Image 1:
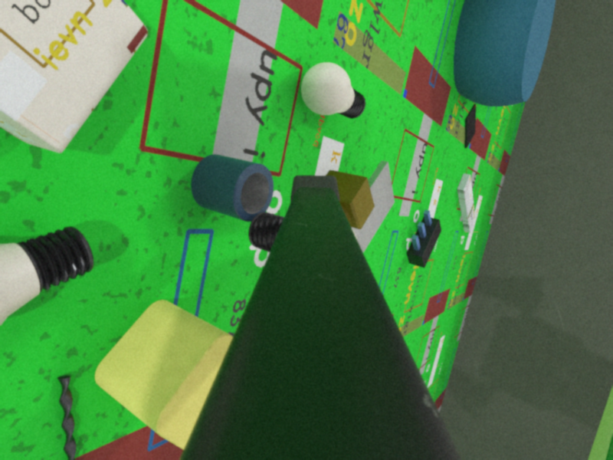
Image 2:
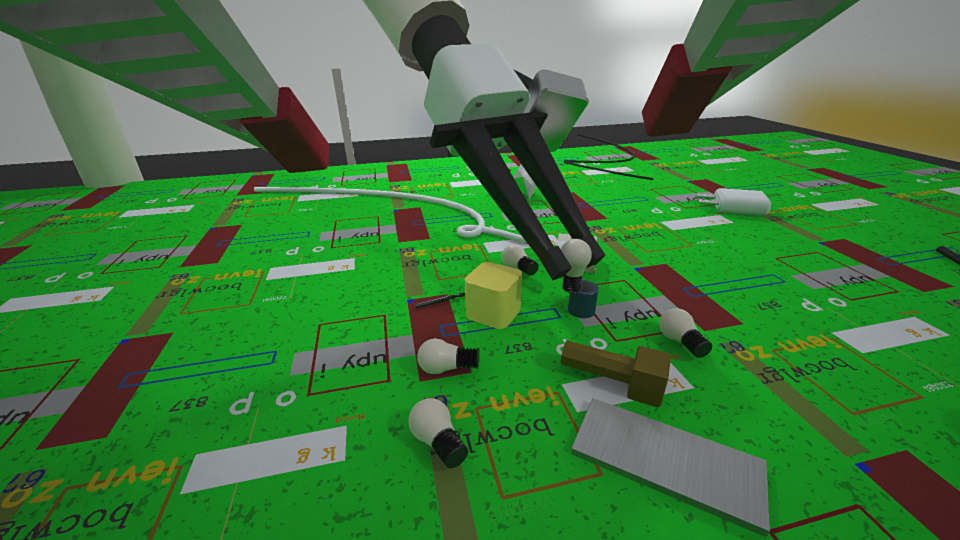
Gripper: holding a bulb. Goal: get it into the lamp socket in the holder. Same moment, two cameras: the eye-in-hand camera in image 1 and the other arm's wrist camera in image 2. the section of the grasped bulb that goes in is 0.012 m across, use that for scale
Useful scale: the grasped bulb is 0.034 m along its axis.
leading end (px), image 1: (260, 229)
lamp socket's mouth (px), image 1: (255, 193)
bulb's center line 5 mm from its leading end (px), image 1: (272, 233)
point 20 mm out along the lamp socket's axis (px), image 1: (307, 207)
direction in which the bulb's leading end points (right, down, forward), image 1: [-0.80, -0.22, 0.56]
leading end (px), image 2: (571, 288)
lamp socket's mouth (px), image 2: (584, 286)
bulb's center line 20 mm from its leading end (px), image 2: (574, 261)
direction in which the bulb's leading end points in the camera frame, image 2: [0.00, 0.89, 0.46]
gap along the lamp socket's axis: 2.2 mm
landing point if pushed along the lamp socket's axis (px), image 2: (571, 291)
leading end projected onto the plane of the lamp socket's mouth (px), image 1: (255, 227)
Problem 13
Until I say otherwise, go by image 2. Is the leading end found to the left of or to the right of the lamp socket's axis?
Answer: left
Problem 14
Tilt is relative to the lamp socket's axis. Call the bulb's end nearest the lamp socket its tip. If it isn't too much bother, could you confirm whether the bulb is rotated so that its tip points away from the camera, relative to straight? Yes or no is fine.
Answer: No
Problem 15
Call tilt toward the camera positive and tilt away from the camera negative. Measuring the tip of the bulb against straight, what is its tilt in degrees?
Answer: +2°
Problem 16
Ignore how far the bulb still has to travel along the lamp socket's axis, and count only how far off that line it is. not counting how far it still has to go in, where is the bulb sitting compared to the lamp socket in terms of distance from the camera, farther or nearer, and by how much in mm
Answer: nearer, 8.0 mm
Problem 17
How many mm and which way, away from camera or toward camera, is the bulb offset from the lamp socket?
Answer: 8.0 mm toward the camera.
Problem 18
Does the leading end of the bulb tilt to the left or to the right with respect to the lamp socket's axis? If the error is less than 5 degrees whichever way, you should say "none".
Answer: none
